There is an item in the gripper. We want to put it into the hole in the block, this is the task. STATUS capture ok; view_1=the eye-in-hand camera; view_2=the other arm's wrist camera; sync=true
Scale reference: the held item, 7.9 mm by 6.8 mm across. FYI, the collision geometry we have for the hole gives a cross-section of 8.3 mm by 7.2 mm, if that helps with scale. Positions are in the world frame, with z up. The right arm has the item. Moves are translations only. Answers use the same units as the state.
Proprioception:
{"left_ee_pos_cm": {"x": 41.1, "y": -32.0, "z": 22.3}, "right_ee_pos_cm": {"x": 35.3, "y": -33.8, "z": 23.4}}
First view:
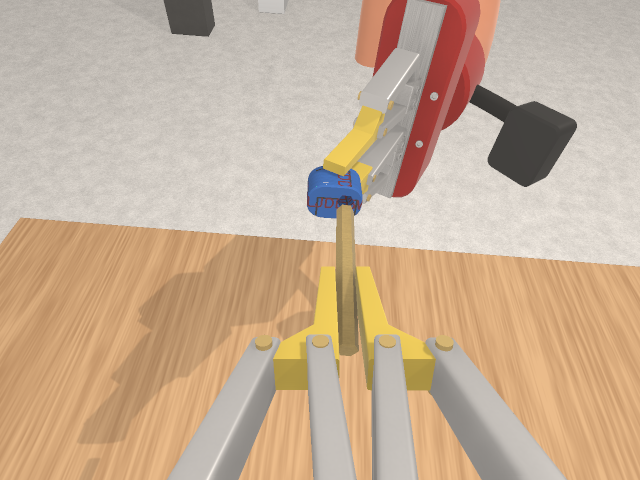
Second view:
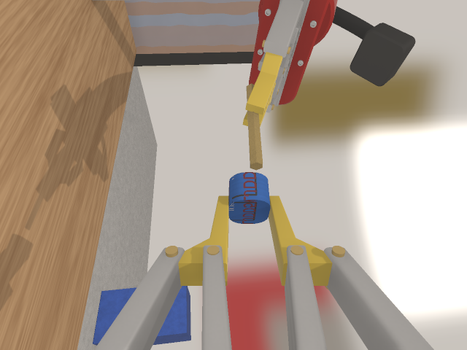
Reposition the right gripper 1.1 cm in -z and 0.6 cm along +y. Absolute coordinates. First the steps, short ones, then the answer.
Now at {"x": 35.3, "y": -33.8, "z": 23.4}
Move by {"x": 0.0, "y": 0.6, "z": -1.1}
x: 35.3 + 0.0 = 35.3
y: -33.8 + 0.6 = -33.2
z: 23.4 - 1.1 = 22.3
Answer: {"x": 35.3, "y": -33.2, "z": 22.3}
